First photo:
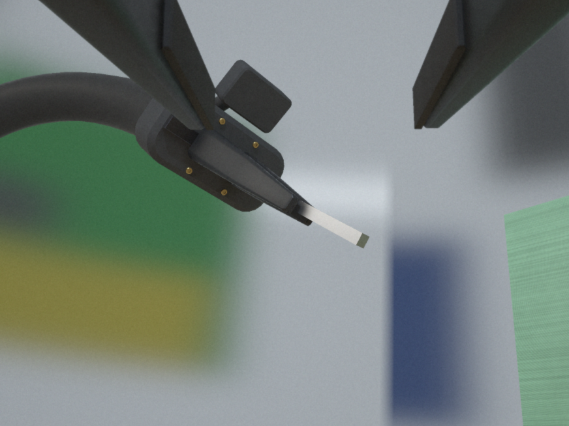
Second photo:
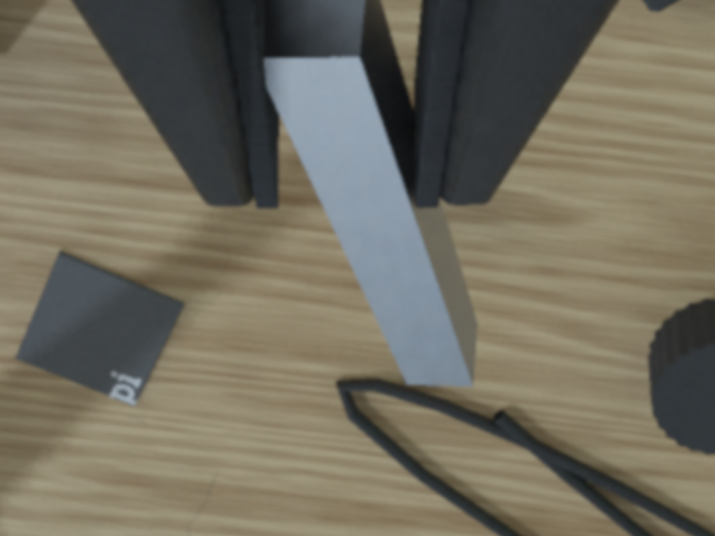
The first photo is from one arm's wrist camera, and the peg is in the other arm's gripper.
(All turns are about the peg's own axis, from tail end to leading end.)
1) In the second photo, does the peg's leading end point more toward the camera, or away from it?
Away
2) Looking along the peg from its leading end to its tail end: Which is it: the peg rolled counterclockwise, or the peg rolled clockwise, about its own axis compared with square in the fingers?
Counterclockwise
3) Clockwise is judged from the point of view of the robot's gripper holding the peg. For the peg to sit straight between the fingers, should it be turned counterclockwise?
Yes
